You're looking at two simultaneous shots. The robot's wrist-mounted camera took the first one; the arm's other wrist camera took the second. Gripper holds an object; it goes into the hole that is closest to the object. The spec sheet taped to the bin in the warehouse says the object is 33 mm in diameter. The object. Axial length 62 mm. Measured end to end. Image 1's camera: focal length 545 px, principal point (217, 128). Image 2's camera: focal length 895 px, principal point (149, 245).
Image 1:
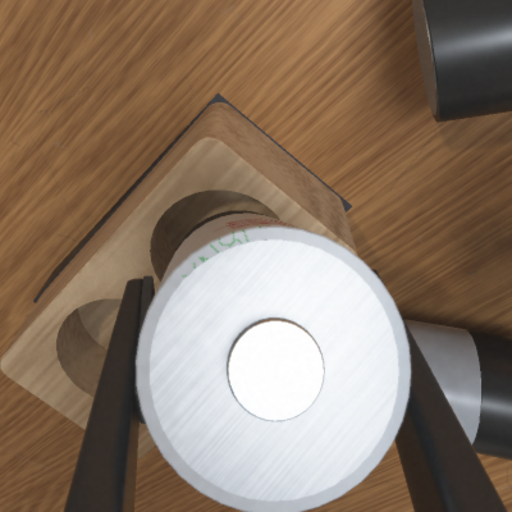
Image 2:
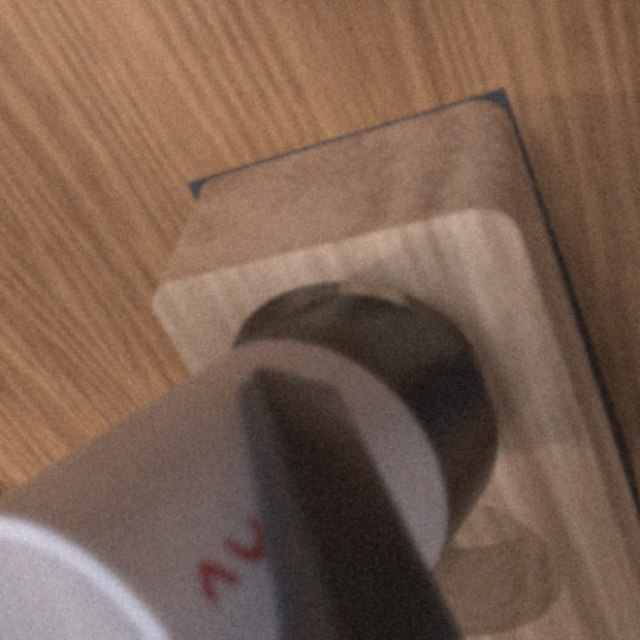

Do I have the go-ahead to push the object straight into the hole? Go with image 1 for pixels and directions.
Not yet. Swing the object's rear end 4 degrees to the left and 26 degrees away from the viewer, pivoting on its leading end. Shift the object 5.2 mm to the left. Then push it straight in.
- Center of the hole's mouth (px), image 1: (220, 255)
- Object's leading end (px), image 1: (239, 282)
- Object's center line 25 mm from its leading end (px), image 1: (248, 304)
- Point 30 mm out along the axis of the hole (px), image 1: (208, 337)
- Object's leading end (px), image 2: (368, 414)
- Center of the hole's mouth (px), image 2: (352, 381)
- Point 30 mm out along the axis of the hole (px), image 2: (327, 556)
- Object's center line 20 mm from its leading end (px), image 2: (297, 482)
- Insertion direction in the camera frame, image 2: [0.27, -0.57, 0.78]
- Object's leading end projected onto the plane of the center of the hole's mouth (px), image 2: (375, 361)
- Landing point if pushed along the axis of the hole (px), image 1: (241, 258)
